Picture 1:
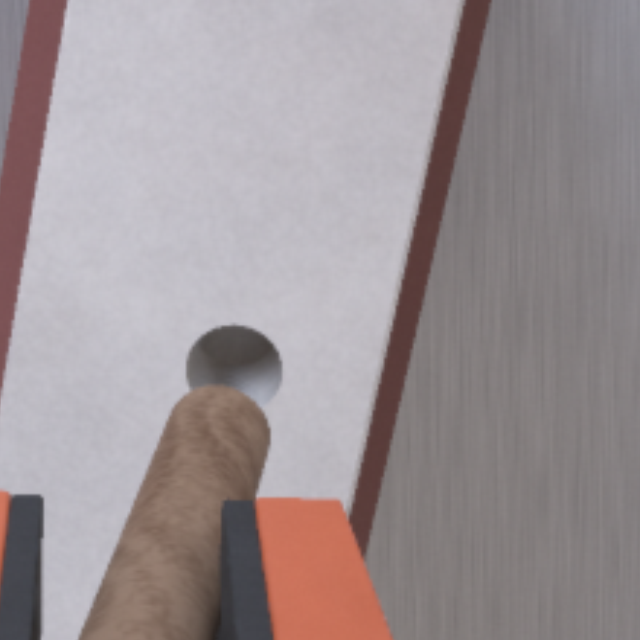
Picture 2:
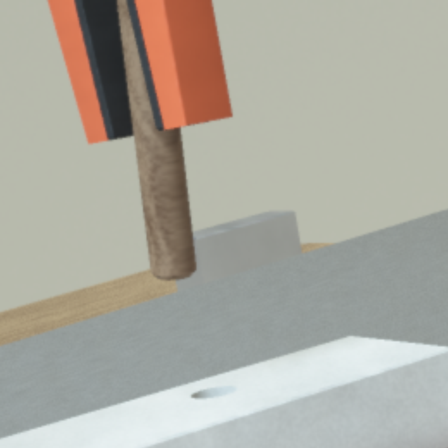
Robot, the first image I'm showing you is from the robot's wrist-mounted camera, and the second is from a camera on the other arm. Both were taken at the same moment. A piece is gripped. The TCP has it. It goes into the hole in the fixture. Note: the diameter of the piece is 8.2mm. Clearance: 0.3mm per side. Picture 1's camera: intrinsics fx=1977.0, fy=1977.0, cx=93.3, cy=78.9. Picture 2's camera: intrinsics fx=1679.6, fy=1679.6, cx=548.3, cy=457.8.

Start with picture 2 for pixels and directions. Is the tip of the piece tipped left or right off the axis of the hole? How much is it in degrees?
left, 4°

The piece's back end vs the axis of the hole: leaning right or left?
right

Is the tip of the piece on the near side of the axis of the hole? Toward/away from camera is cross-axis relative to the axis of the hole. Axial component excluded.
yes

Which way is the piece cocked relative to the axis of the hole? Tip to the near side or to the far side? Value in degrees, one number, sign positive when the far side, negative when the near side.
5

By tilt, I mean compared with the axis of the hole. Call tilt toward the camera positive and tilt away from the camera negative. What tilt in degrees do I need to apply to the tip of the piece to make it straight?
+5°
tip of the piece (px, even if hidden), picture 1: [220, 429]
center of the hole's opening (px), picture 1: [234, 370]
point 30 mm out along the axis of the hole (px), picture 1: [224, 525]
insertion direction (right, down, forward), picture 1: [0.09, -0.25, 0.96]
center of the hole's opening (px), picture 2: [214, 392]
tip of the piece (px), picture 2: [174, 276]
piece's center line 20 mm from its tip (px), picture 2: [161, 165]
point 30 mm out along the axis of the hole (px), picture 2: [184, 233]
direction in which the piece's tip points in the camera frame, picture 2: [0.04, 0.94, 0.35]
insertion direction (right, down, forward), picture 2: [0.12, 0.95, 0.28]
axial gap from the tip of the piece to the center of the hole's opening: 23.1 mm
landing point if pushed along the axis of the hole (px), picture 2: [197, 399]
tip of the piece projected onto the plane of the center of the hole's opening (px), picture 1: [228, 321]

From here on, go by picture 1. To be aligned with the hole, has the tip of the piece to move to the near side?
no
